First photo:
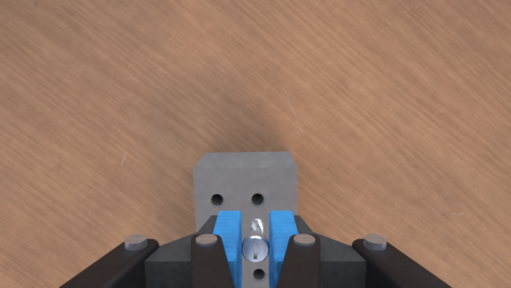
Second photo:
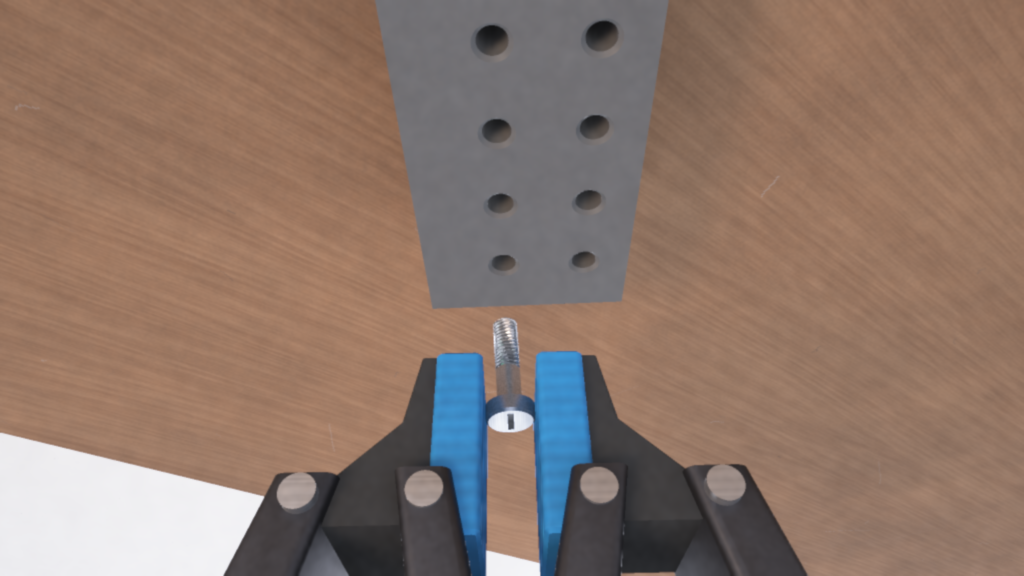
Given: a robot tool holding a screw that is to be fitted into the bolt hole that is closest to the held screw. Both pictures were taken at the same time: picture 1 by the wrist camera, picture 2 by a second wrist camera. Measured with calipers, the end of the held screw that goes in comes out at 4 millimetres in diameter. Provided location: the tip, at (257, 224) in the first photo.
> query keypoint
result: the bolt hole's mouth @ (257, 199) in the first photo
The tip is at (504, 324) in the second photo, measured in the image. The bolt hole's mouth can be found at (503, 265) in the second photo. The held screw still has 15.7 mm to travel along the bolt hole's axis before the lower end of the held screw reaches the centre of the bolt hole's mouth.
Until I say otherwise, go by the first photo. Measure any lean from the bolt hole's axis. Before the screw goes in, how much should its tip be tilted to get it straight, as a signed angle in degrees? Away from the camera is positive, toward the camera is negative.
-2°
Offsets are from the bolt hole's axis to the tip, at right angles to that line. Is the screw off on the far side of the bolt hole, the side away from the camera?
Yes
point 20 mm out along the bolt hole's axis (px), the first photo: (257, 221)
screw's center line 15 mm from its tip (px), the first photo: (255, 245)
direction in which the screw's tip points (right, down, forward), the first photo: [0.04, -0.14, 0.99]
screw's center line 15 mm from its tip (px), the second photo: (509, 403)
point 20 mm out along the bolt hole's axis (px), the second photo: (506, 354)
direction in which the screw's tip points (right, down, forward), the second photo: [-0.06, -0.78, 0.62]
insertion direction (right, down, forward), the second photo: [-0.03, -0.76, 0.65]
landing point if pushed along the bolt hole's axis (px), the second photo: (502, 255)
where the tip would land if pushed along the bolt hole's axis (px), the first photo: (257, 207)
